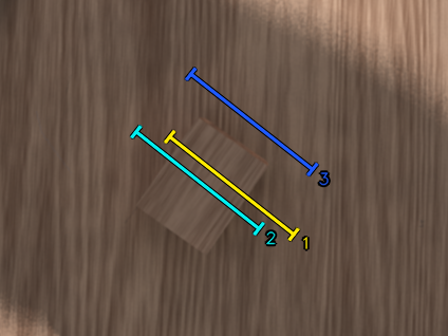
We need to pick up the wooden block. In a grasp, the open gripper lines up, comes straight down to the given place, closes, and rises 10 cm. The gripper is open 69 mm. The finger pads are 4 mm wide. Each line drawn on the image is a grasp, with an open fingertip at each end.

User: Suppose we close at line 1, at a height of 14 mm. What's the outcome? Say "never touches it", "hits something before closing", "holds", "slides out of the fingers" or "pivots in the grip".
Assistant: holds
